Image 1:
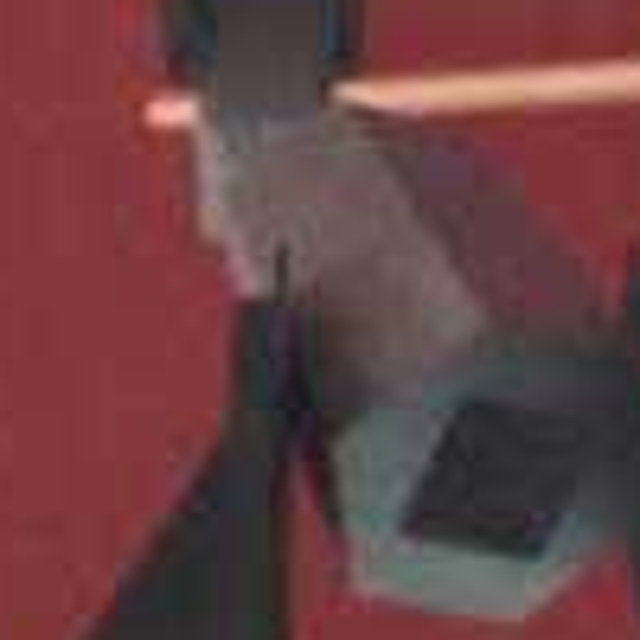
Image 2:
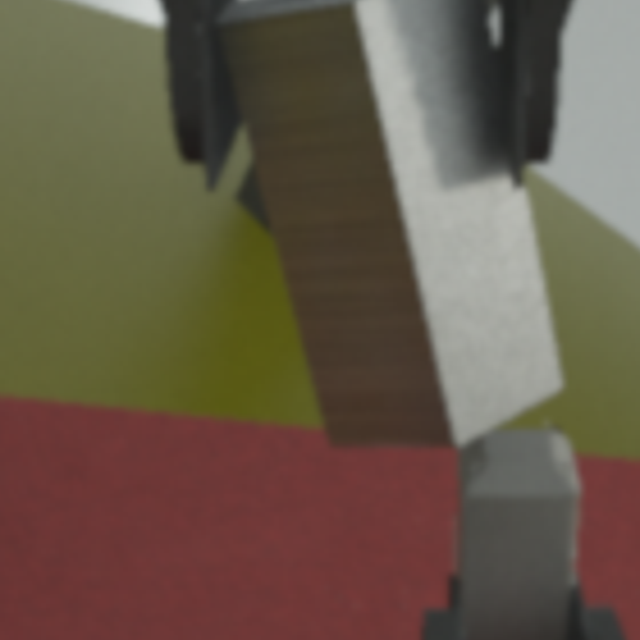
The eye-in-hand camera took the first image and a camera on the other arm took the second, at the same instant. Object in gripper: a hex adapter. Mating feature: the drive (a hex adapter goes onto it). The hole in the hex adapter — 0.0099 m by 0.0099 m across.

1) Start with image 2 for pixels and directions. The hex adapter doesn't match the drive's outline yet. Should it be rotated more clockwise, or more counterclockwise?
It should be rotated more counterclockwise.
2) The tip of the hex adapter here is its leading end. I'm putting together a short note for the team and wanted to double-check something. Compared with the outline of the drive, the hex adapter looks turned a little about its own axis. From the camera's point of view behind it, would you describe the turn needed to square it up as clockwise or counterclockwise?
Counterclockwise
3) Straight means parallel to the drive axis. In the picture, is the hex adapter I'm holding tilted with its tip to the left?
No
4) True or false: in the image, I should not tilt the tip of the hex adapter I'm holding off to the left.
False
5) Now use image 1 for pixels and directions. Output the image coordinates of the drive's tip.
[263, 192]
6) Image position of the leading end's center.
[355, 228]
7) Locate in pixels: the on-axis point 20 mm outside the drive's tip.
[260, 319]
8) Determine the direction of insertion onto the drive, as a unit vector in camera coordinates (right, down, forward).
[-0.01, -0.33, 0.94]
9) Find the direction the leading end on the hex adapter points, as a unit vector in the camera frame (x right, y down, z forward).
[-0.22, -0.34, 0.91]
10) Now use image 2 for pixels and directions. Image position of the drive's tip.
[518, 444]
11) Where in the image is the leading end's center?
[437, 392]
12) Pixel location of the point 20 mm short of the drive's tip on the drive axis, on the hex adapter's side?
[527, 211]
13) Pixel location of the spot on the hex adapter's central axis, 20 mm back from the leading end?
[383, 157]
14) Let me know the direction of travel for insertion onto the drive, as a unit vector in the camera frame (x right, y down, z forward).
[0.00, 0.90, 0.44]
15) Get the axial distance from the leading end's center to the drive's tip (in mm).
4 mm
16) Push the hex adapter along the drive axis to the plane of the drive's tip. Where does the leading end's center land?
[436, 438]
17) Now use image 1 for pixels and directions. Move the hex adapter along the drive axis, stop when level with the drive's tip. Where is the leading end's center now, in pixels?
[353, 203]
